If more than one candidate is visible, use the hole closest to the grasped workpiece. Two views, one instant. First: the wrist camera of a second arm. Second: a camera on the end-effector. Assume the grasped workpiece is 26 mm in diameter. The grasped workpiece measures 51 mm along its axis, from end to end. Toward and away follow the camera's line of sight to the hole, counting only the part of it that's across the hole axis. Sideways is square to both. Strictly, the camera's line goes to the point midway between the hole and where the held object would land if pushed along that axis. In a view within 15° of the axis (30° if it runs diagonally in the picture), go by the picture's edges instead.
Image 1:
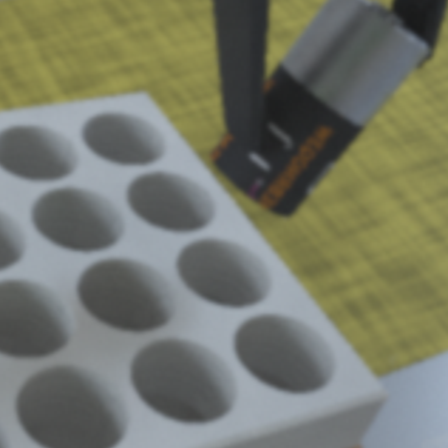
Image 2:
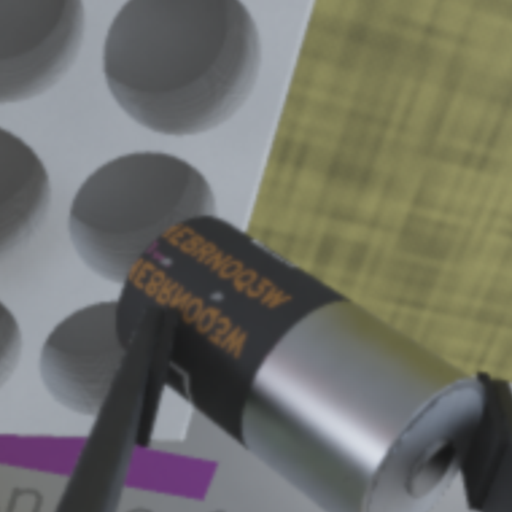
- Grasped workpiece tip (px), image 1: (250, 185)
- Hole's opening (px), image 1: (224, 271)
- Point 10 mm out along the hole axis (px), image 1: (234, 244)
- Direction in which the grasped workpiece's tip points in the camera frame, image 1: [-0.54, 0.72, 0.43]
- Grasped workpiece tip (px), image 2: (181, 290)
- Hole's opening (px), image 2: (144, 221)
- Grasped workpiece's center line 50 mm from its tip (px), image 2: (427, 465)
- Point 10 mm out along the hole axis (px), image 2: (155, 246)
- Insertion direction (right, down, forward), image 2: [-0.33, -0.53, 0.78]
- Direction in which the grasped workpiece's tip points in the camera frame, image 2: [-0.72, -0.48, 0.50]
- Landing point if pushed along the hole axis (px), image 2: (146, 211)
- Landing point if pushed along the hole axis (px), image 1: (219, 267)
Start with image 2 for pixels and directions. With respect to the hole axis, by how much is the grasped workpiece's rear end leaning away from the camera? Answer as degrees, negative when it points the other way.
+15
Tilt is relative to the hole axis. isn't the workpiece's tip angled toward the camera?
yes
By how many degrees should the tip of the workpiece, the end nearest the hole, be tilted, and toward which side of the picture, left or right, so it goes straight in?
24° to the right
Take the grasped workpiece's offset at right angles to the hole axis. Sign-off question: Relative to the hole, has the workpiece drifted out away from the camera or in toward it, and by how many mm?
In toward the camera, 1.7 mm
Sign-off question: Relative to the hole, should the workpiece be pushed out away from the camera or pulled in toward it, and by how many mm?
Out away from the camera, 1.7 mm
